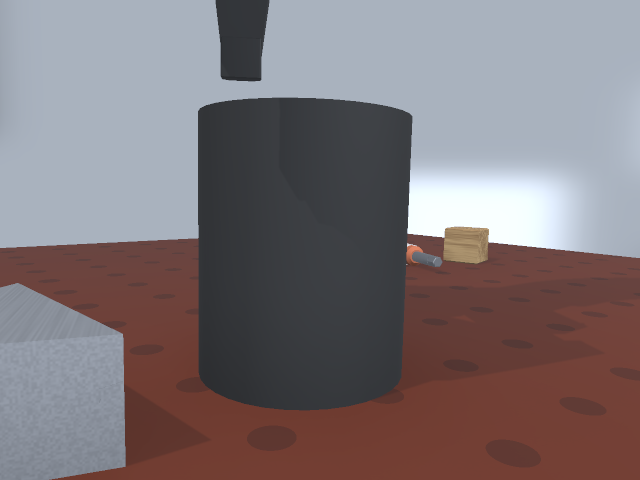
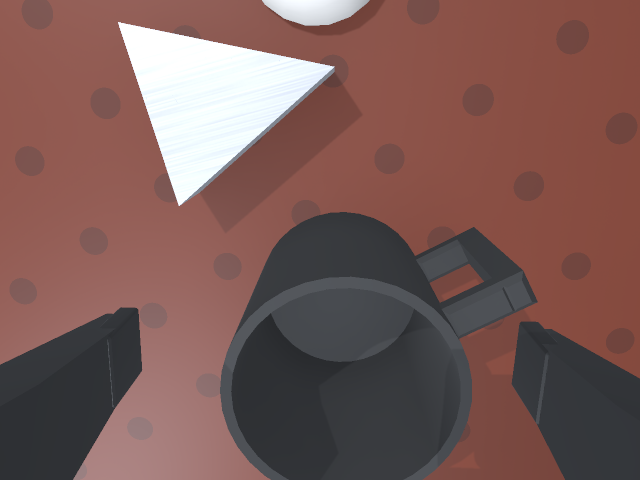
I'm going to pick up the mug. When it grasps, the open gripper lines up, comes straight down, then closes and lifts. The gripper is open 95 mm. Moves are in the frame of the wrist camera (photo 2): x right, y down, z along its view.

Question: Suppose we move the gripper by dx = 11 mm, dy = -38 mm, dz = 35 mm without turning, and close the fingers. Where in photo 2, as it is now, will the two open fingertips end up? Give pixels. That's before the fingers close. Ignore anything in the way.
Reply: (210, 200) and (507, 210)

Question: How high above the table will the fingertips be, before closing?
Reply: 73 mm

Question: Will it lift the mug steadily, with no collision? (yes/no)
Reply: no

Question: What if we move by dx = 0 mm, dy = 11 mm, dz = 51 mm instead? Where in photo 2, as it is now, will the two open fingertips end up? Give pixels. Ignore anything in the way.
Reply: (191, 344) and (462, 354)

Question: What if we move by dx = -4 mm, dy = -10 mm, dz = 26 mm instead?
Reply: (157, 292) and (470, 303)

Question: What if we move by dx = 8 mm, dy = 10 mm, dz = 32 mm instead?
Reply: (200, 352) and (503, 363)

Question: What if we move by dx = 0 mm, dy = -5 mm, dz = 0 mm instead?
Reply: (141, 321) and (514, 334)

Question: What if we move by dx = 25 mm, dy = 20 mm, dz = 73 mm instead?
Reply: (267, 356) and (510, 365)

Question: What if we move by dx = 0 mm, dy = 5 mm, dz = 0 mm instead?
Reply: (141, 361) and (514, 374)

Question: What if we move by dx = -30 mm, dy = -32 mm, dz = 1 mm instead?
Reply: (26, 213) and (396, 225)

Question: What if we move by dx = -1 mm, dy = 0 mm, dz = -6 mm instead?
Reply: (128, 344) and (521, 359)
